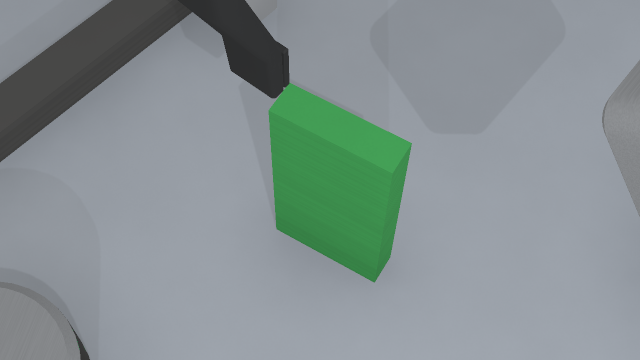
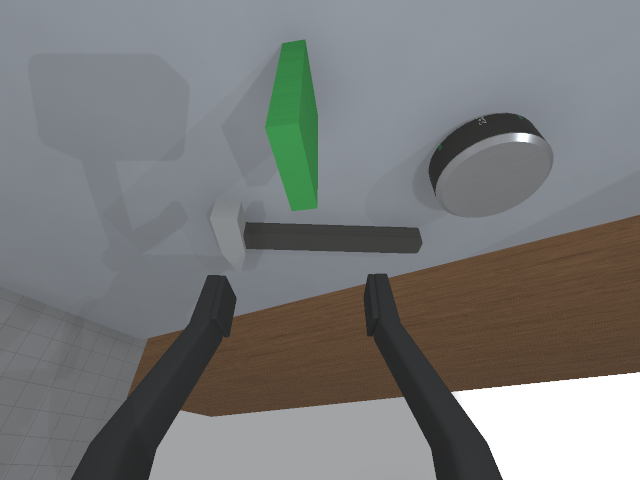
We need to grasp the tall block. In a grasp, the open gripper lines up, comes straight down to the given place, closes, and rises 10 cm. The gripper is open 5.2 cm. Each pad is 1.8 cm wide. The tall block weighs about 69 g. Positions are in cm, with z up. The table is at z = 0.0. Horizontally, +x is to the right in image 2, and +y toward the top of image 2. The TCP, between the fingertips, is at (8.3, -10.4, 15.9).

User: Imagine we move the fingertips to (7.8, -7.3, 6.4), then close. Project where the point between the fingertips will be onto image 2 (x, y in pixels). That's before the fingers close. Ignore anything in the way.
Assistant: (293, 90)

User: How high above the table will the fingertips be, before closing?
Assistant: 6.4 cm

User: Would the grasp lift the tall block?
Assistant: Yes
